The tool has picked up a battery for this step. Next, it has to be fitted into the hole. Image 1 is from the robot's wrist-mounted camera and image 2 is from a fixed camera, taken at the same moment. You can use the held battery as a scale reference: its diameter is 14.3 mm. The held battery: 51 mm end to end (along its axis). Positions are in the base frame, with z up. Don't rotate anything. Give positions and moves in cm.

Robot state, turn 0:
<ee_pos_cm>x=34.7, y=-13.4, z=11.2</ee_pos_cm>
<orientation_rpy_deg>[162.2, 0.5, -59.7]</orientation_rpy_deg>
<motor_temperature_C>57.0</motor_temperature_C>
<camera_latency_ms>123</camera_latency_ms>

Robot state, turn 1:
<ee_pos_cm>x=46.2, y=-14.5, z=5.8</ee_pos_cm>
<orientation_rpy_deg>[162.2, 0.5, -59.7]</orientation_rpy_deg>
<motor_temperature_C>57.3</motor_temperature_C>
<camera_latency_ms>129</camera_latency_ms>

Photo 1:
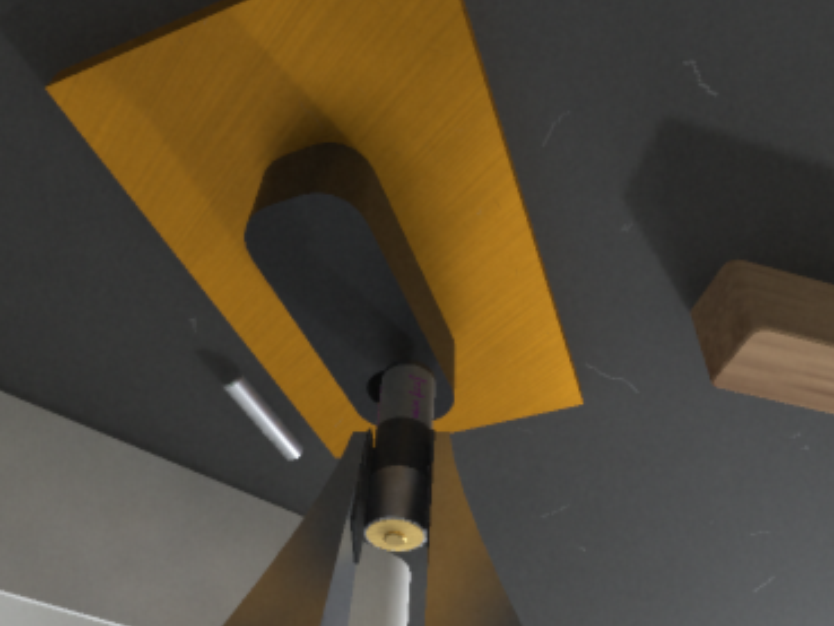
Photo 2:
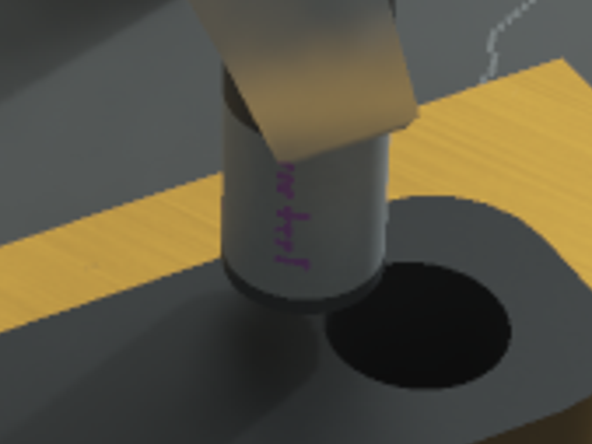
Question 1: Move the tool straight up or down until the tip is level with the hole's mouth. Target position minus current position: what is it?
x=0.0, y=0.0, z=-0.4
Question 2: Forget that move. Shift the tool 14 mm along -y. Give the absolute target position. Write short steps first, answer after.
Now at x=46.2, y=-14.5, z=5.8
Move by x=0.0, y=-1.4, z=0.0
x: 46.2 + 0.0 = 46.2
y: -14.5 - 1.4 = -15.9
z: 5.8 + 0.0 = 5.8
Answer: x=46.2, y=-15.9, z=5.8
